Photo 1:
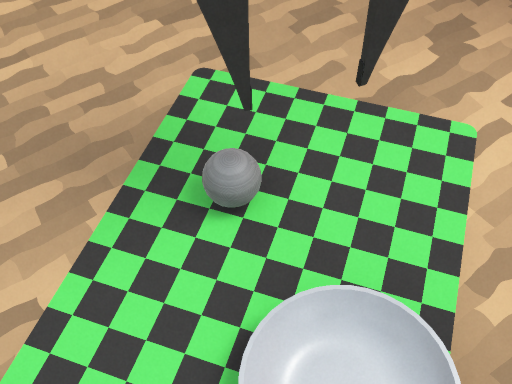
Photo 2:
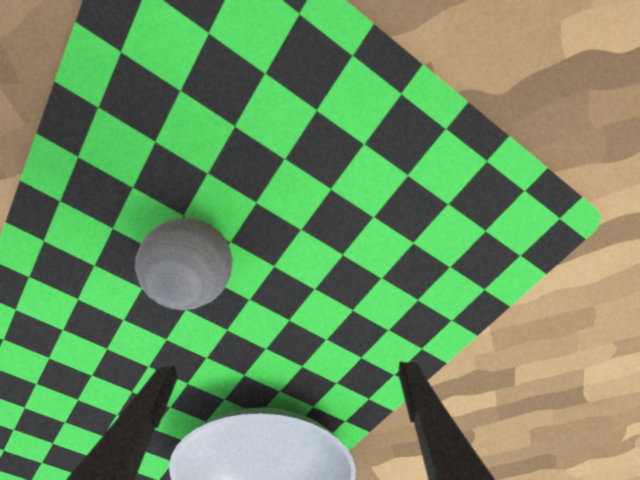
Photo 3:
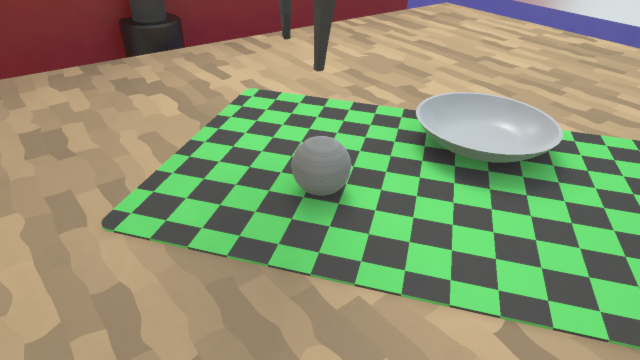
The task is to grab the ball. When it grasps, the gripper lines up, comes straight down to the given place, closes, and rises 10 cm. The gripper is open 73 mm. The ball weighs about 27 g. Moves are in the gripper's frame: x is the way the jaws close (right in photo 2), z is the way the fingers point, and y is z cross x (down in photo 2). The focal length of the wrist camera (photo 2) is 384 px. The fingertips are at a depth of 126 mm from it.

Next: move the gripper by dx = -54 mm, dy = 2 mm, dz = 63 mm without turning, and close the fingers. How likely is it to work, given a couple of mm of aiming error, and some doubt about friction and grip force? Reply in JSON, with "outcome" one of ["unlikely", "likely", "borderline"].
{"outcome": "likely"}
